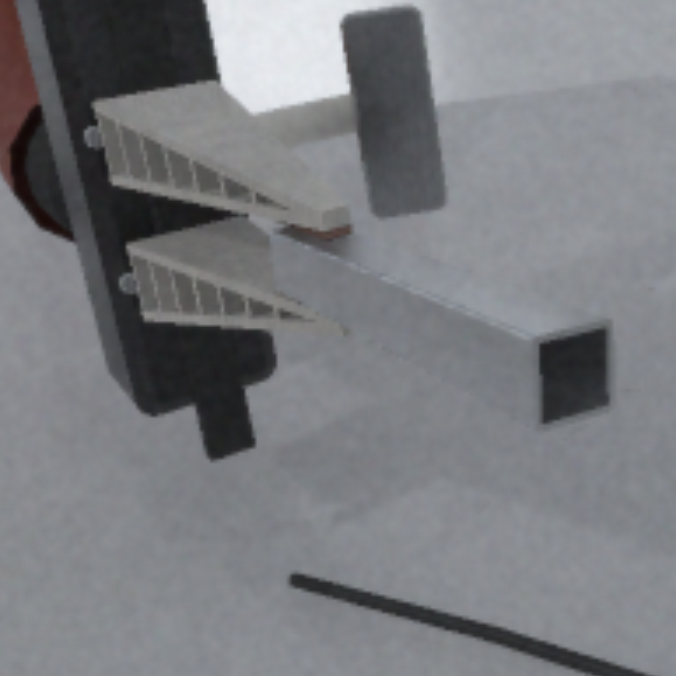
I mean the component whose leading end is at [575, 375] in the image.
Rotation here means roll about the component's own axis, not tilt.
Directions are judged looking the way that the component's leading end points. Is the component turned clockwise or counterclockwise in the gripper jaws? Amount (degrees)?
6 degrees counterclockwise
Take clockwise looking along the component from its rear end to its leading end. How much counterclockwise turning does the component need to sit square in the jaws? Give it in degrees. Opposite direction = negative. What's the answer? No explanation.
-6
